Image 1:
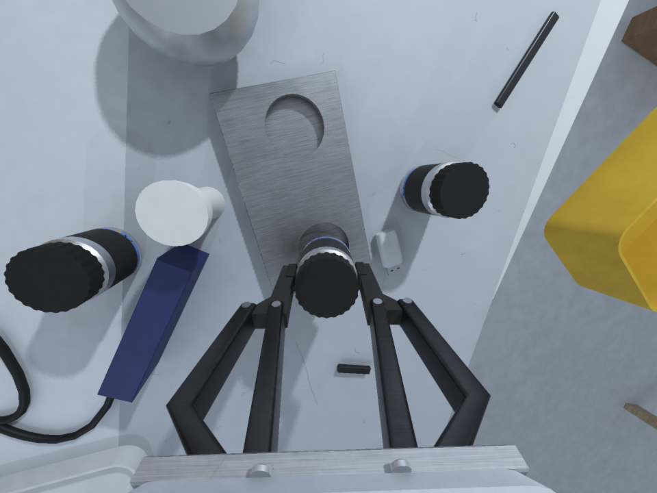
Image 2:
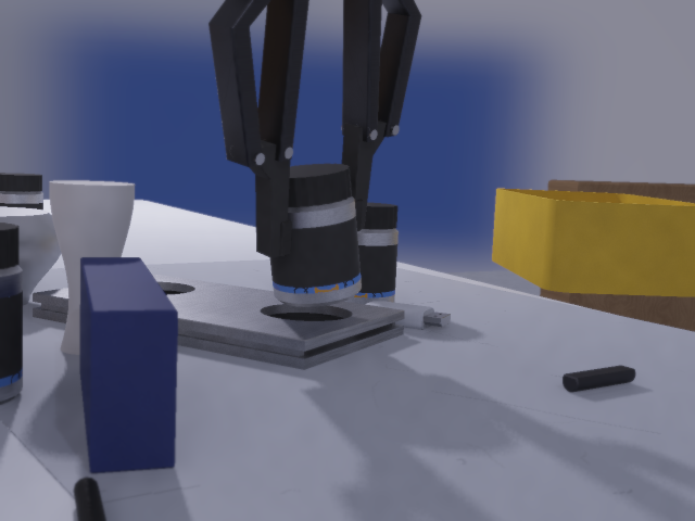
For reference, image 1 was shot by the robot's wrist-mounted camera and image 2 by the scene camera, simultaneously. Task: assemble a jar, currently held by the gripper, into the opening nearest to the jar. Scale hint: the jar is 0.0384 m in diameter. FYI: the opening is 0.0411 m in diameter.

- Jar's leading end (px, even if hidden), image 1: (326, 259)
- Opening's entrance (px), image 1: (324, 248)
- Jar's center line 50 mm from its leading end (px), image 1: (326, 285)
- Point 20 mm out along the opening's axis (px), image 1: (329, 255)
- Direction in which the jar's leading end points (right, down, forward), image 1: [-0.02, -0.25, 0.97]
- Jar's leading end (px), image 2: (318, 294)
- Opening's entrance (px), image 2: (306, 311)
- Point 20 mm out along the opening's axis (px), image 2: (308, 267)
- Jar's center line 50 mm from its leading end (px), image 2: (307, 181)
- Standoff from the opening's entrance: 9 mm
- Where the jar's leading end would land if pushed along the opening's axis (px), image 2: (317, 314)
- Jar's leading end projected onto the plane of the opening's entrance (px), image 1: (324, 256)
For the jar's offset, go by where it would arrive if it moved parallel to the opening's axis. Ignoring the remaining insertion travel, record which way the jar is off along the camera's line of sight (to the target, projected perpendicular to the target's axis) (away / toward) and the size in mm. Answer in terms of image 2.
Toward, 5 mm
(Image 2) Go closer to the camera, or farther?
Farther.
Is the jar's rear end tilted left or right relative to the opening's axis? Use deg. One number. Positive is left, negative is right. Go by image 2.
7
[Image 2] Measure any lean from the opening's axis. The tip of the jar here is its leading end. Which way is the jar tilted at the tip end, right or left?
Right
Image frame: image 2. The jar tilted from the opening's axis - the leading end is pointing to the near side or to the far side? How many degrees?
Far side, 7°
